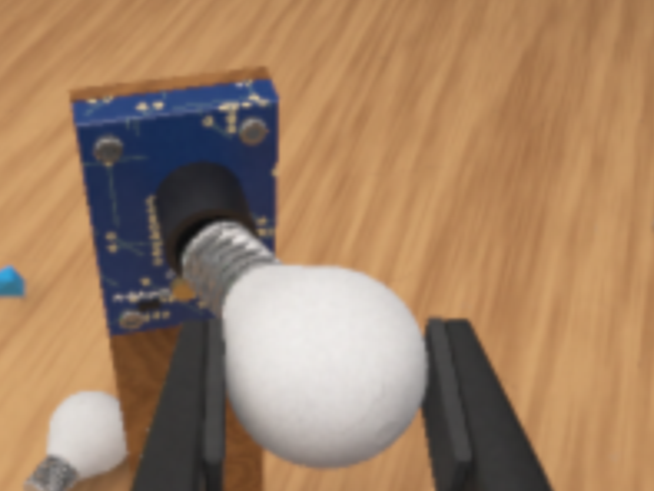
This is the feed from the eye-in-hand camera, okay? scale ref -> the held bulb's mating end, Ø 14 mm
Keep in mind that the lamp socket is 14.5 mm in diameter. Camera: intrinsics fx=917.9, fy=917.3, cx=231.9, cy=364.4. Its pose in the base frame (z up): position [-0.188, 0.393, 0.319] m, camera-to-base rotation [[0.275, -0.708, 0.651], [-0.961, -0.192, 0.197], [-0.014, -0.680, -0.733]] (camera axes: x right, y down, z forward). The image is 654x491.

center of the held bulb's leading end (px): (215, 255)
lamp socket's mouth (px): (212, 247)
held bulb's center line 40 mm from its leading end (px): (359, 403)
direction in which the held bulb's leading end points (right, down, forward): [-0.52, -0.60, 0.61]
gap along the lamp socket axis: 15.8 mm
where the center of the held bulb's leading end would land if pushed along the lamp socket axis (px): (199, 199)
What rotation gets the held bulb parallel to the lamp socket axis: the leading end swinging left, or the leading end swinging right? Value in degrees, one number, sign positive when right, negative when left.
20
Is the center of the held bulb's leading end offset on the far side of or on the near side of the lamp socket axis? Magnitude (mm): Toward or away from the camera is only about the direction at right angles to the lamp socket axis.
near side, 11.6 mm
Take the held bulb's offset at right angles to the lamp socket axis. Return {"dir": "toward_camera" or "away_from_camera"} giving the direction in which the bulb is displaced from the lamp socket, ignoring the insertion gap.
{"dir": "toward_camera"}
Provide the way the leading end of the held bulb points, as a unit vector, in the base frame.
[0.68, 0.74, -0.03]
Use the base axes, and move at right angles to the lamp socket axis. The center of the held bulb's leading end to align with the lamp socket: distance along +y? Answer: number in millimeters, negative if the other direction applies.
-1.8
